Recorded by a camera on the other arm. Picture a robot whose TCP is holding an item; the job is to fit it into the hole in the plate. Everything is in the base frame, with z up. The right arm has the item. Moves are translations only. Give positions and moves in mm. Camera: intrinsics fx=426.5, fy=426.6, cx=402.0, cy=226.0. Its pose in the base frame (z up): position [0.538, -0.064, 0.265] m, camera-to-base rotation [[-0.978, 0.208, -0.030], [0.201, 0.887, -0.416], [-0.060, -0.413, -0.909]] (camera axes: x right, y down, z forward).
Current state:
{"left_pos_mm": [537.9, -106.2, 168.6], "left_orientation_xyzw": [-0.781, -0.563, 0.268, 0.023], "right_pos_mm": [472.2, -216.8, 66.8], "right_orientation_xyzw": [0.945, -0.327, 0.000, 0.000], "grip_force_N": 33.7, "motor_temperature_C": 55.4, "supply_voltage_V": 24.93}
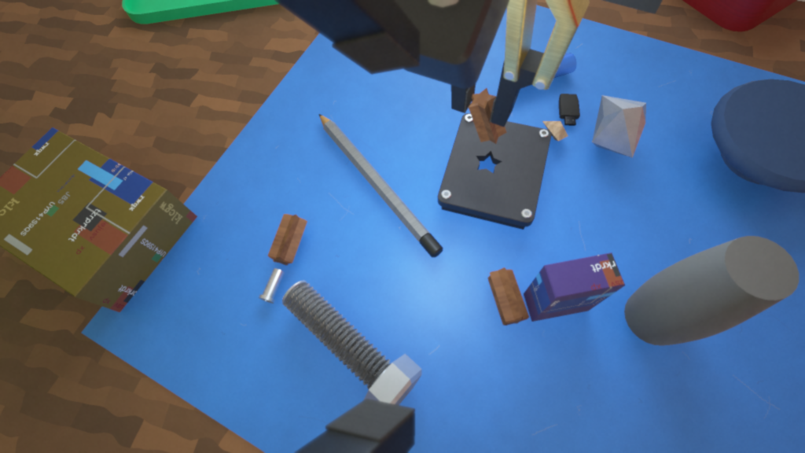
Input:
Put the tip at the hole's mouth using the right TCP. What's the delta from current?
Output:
[-0.2, 0.9, -28.8]
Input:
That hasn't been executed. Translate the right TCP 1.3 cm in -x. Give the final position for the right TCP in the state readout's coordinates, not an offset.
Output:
[459.2, -216.8, 66.8]
